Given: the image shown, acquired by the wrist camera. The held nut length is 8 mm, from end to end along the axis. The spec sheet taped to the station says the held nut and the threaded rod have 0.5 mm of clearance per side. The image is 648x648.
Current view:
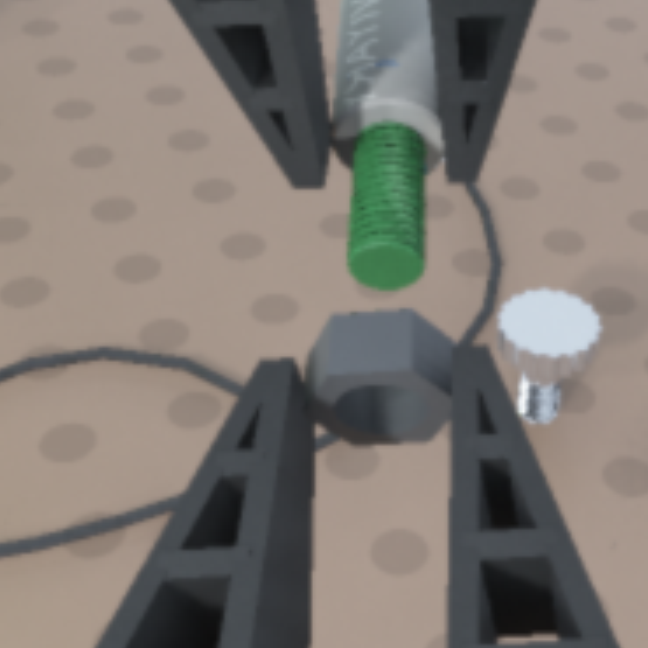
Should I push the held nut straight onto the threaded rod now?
Yes. It's lined up and straight, so slide it straight on.
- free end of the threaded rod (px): [386, 268]
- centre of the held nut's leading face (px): [383, 349]
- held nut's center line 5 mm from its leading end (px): [382, 384]
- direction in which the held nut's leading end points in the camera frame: [-0.04, -0.83, 0.56]
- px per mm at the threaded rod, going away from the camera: 5.0
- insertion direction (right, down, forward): [-0.04, -0.83, 0.56]
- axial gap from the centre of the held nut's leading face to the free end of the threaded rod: 12.2 mm
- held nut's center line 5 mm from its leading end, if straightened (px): [382, 384]
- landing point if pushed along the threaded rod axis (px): [386, 268]
